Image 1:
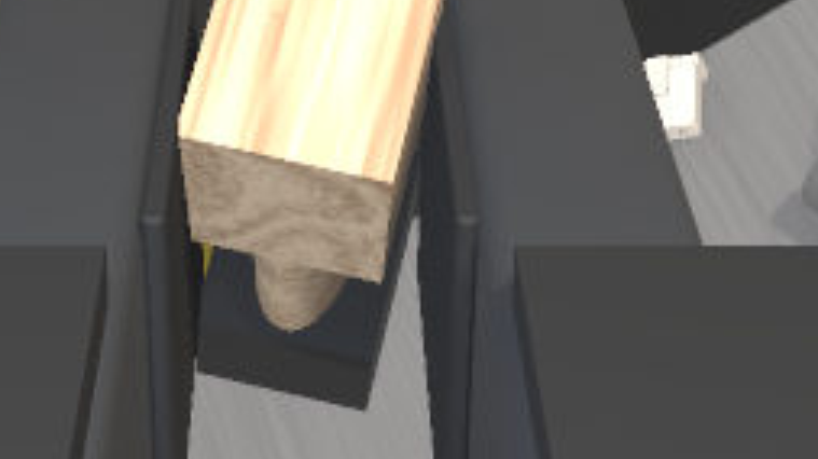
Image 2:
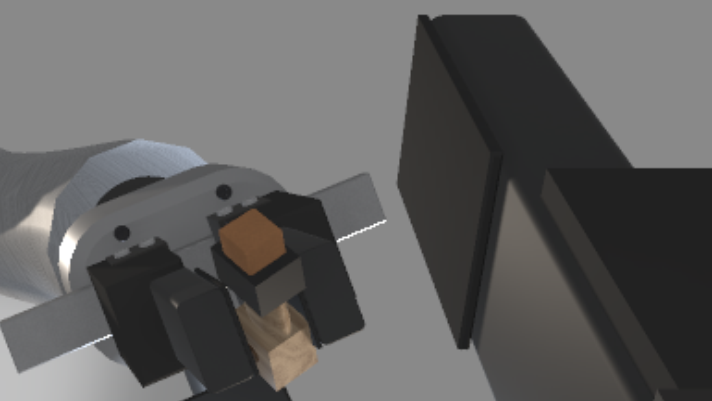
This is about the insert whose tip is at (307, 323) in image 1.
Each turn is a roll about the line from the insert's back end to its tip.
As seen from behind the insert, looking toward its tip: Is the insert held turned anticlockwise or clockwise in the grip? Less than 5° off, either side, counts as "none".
Clockwise
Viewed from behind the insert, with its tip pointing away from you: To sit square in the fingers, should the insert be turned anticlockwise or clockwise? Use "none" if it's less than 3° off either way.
Anticlockwise
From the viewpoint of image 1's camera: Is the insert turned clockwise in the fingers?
Yes
